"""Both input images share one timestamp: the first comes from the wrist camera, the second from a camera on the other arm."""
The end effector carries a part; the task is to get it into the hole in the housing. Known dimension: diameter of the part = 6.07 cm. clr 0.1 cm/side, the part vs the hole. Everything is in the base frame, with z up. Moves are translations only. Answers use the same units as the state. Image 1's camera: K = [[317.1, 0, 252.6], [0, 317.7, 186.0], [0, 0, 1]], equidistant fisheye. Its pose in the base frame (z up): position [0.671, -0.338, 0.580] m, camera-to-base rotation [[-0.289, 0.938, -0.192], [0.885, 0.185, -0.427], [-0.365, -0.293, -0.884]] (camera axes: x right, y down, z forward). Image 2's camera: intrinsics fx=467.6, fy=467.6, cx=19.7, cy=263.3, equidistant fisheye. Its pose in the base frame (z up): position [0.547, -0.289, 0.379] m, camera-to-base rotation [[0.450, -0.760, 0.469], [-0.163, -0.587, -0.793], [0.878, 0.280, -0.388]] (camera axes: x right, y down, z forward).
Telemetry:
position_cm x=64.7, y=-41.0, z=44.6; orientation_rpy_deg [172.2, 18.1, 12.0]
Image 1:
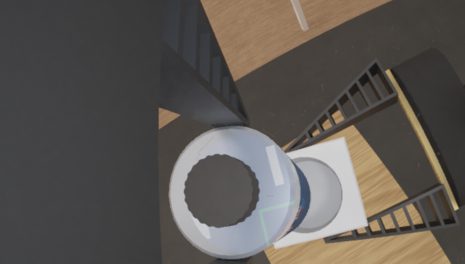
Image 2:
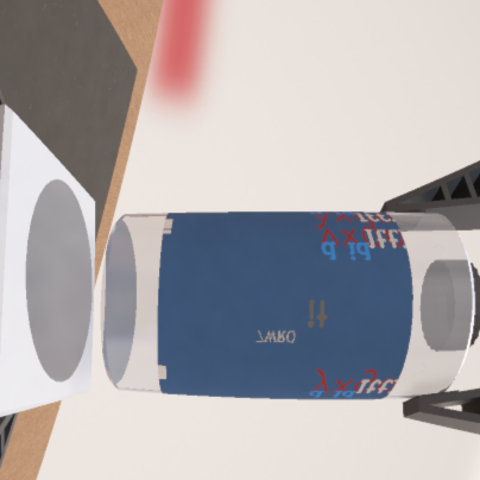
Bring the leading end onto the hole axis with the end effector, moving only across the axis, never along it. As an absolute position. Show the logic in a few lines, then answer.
Now at x=64.7, y=-41.0, z=44.6
Move by x=-0.7, y=2.2, z=-0.3
x: 64.7 - 0.7 = 64.0
y: -41.0 + 2.2 = -38.8
z: 44.6 - 0.3 = 44.3
Answer: x=64.0, y=-38.8, z=44.3

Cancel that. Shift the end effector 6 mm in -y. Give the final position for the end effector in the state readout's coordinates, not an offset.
x=64.7, y=-41.6, z=44.6
